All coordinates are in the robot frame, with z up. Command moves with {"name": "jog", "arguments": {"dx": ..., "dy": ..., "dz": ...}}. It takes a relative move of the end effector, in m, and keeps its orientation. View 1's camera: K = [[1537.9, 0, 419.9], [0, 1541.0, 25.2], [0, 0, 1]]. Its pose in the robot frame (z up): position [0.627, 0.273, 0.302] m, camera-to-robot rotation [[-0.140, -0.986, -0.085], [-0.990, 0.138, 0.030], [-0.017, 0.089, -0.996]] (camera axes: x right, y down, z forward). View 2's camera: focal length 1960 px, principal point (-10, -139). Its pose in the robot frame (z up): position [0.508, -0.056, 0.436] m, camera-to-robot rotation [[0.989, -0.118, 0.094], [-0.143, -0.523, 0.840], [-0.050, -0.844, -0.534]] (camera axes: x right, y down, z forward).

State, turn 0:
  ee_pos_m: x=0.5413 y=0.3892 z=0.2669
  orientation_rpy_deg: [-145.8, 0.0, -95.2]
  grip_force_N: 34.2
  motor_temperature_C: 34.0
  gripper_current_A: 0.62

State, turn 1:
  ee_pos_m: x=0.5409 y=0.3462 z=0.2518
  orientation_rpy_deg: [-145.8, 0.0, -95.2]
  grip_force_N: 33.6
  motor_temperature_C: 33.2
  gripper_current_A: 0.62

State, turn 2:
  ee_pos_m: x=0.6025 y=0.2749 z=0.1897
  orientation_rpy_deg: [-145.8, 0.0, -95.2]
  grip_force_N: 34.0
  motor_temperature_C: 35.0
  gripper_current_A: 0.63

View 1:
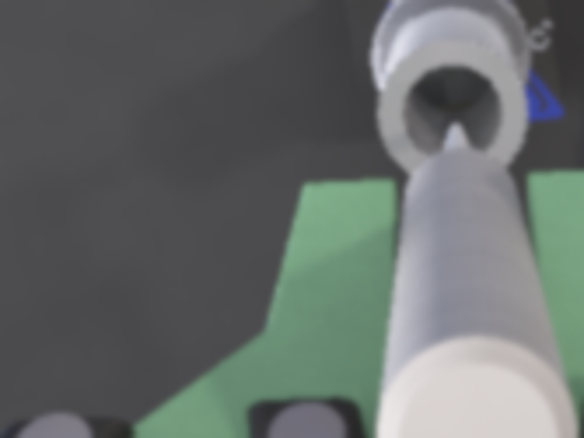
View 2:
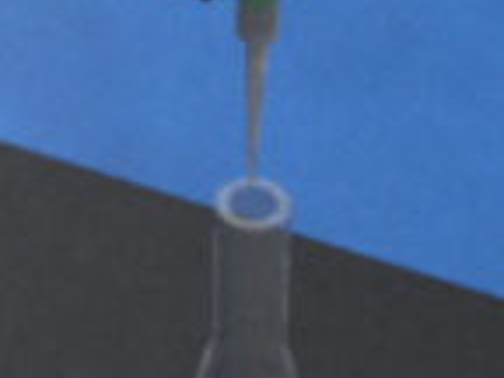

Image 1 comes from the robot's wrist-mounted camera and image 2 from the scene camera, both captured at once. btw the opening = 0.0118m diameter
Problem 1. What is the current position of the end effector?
x=0.6025 y=0.2749 z=0.1897
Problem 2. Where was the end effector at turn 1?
x=0.5409 y=0.3462 z=0.2518
